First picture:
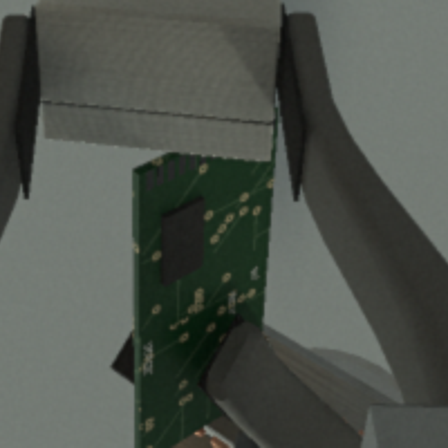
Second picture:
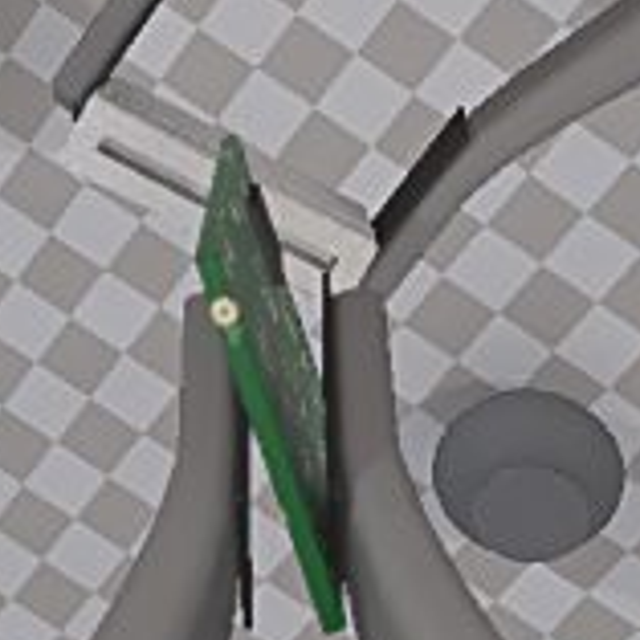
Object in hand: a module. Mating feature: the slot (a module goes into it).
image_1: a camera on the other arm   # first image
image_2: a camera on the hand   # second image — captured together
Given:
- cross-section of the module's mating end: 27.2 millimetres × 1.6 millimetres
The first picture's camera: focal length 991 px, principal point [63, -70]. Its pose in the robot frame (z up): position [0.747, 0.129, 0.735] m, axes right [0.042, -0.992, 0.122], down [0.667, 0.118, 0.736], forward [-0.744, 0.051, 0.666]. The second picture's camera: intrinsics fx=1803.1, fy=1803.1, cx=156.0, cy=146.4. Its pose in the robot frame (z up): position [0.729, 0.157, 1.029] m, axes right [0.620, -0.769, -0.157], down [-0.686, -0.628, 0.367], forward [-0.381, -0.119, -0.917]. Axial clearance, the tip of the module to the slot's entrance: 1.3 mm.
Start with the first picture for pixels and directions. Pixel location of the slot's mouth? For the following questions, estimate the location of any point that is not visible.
[157, 134]

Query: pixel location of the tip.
[208, 136]

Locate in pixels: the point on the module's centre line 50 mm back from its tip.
[200, 363]

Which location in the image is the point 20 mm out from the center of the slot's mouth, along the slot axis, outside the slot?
[156, 232]

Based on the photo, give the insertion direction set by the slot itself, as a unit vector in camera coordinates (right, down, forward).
[-0.04, -0.88, -0.47]

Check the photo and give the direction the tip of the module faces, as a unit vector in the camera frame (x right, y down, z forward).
[-0.04, -0.89, -0.46]

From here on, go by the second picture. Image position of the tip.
[271, 258]

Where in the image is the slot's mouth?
[217, 204]

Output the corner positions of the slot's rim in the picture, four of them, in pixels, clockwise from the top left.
[104, 133], [339, 258], [330, 275], [95, 150]

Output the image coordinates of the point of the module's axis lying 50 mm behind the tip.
[271, 382]

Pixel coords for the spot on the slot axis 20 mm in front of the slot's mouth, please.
[209, 240]

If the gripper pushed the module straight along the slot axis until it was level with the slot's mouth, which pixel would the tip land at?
[272, 256]

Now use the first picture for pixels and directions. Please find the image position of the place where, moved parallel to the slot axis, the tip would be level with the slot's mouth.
[208, 130]

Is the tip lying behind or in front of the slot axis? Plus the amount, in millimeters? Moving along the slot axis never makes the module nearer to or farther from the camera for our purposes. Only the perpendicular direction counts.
Behind, 1.5 mm

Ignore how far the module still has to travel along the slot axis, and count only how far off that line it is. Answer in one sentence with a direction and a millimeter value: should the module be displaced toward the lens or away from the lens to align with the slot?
It should be displaced 1.5 mm toward the lens.

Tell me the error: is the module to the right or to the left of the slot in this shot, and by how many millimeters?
To the right, 7.7 millimeters

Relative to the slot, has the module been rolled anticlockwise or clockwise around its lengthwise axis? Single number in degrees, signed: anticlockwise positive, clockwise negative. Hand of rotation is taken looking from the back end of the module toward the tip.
-43

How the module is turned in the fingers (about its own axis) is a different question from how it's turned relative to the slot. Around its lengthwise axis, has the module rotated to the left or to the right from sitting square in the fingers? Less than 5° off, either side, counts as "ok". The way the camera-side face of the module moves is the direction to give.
Left
